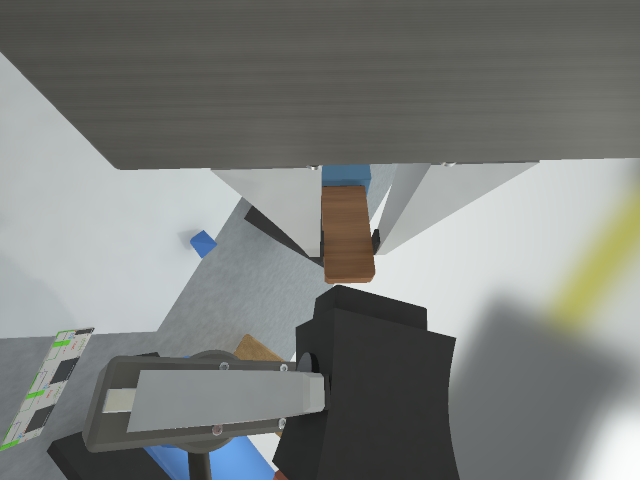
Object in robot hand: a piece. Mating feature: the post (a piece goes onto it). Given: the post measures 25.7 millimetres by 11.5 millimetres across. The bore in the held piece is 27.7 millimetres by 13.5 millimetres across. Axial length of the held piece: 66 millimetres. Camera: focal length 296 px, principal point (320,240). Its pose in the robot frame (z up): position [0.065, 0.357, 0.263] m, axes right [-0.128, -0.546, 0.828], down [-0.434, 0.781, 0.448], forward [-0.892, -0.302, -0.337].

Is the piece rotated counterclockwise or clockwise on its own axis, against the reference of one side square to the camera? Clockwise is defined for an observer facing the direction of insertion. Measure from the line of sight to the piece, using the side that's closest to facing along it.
clockwise
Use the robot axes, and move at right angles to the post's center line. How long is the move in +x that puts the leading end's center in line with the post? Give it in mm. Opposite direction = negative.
-39.6
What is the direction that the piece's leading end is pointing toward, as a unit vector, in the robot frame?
[-0.05, -0.90, -0.43]
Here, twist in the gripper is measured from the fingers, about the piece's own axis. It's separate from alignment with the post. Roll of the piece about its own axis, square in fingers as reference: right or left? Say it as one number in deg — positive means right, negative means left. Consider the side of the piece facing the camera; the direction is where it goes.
-16
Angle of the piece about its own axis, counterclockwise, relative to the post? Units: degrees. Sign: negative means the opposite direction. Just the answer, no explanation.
-21
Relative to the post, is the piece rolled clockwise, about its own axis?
yes
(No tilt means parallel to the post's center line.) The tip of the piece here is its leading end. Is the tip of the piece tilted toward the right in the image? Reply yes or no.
yes
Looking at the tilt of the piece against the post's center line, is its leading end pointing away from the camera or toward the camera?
away
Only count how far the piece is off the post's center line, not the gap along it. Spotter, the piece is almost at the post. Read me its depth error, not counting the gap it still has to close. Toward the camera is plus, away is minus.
+39.5 mm
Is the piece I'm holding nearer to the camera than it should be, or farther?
It's nearer than it should be.
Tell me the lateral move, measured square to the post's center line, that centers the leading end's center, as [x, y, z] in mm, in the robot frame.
[-39.6, 4.1, -5.8]
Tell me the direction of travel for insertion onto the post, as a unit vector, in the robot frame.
[0.00, -0.82, -0.58]
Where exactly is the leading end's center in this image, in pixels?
(369,303)
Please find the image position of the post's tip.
(349,280)
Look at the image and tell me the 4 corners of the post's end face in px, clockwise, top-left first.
(328,279), (371,277), (369,282), (328,283)
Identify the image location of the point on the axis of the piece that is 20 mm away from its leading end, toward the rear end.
(365,361)
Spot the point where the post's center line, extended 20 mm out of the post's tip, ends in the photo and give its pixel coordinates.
(352,320)
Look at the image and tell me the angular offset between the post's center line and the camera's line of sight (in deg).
72
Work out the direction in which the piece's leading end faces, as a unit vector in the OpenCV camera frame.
[0.14, -0.88, 0.46]
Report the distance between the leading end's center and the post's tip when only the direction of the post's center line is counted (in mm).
21.8
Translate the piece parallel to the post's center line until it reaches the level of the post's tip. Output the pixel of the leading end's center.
(363,248)
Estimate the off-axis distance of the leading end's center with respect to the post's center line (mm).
40.3
